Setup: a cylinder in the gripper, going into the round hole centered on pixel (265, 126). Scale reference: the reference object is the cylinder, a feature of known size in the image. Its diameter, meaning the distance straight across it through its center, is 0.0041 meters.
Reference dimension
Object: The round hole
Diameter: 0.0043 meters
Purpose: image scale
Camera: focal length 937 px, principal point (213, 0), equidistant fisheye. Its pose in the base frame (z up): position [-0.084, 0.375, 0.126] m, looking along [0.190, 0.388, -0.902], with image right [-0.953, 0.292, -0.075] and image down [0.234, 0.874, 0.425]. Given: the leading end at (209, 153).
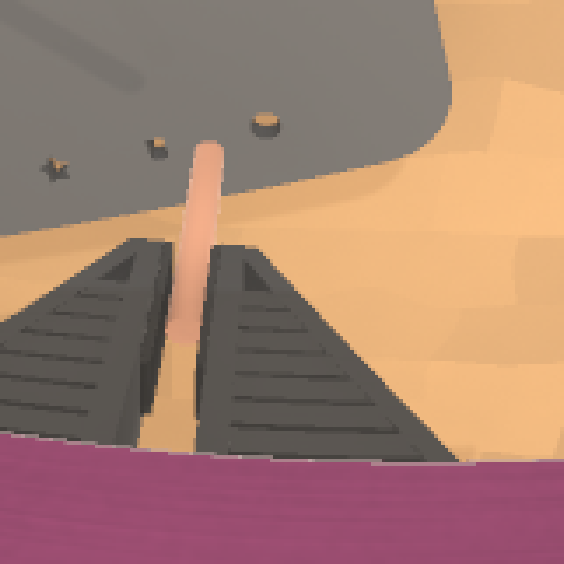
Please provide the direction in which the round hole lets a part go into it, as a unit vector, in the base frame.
[0.00, 0.00, -1.00]
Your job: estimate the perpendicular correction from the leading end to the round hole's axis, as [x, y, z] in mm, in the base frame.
[-7.1, 1.7, 0.0]
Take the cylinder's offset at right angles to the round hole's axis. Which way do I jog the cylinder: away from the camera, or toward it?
toward
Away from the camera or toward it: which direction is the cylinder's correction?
Toward the camera.
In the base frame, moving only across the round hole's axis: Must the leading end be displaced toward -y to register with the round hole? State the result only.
no
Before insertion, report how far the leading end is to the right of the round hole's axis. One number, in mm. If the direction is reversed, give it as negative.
-7.3
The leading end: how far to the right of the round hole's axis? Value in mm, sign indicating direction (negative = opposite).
-7.3
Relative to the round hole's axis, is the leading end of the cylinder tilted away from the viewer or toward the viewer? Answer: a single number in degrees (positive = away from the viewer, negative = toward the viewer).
1
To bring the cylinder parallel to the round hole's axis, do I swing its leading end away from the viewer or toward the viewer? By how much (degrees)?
1° toward
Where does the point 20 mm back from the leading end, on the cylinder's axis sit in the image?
(196, 247)
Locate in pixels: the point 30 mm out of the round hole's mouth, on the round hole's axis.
(258, 269)
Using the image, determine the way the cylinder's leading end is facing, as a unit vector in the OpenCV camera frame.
[0.07, -0.40, 0.91]
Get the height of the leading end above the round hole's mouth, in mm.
6.6
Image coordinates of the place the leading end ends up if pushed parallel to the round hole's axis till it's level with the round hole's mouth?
(213, 126)
